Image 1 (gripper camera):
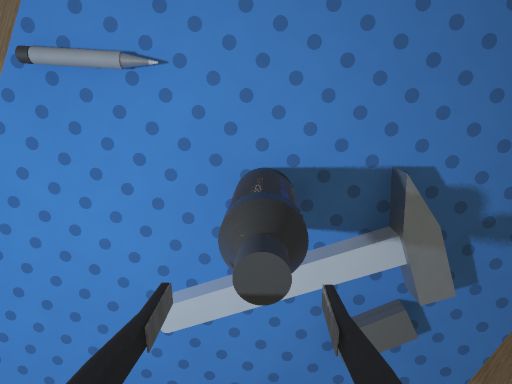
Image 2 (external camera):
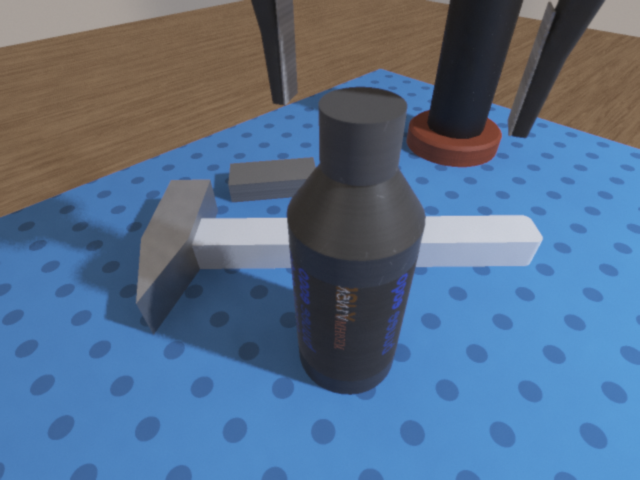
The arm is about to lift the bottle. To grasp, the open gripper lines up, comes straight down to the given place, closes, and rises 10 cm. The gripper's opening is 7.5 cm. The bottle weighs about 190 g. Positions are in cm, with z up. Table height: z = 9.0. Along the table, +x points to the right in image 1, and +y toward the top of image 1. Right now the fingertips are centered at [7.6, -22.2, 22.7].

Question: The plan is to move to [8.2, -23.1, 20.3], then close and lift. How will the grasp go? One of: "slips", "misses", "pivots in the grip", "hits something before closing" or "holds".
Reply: slips

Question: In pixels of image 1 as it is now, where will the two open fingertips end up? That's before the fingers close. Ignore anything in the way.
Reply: [196, 283] and [325, 284]

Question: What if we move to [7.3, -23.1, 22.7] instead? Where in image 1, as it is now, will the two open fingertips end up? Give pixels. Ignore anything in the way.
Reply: [168, 307] and [316, 309]

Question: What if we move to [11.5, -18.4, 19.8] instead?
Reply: [253, 204] and [388, 205]

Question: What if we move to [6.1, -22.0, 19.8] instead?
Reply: [162, 262] and [289, 263]

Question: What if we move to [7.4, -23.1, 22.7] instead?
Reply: [170, 308] and [317, 311]

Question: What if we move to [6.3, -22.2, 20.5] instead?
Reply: [161, 271] and [292, 272]

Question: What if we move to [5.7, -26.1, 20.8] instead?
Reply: [156, 332] and [281, 334]

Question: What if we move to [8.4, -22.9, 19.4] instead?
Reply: [202, 273] and [326, 274]
